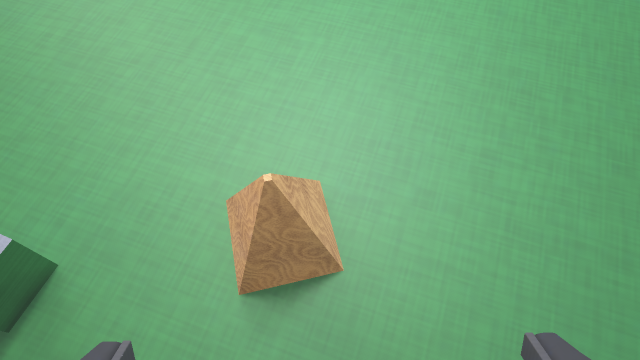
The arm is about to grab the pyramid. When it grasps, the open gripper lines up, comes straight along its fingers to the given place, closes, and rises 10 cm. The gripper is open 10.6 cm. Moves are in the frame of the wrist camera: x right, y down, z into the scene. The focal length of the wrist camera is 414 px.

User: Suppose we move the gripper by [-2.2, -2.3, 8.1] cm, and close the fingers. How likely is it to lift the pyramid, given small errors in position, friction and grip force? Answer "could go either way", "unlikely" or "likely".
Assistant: likely

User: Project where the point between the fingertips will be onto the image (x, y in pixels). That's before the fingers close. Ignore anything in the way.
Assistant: [277, 229]
